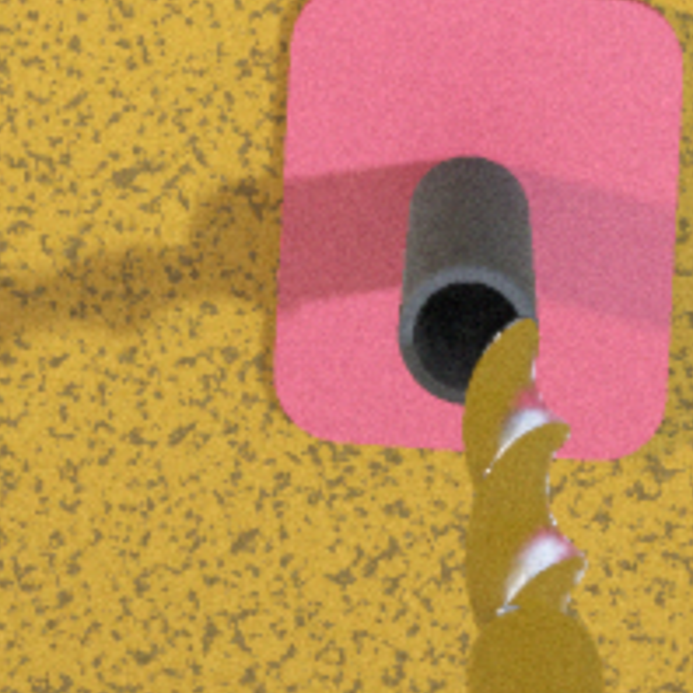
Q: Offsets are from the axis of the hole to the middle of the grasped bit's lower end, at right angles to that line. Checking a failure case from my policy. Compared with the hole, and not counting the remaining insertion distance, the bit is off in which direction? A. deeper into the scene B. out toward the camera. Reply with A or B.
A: A

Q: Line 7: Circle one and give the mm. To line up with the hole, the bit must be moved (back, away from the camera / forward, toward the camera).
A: Forward, toward the camera, 3.1 mm

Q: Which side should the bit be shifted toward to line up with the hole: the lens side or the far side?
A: the lens side

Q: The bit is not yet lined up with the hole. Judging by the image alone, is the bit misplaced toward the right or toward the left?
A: Toward the right
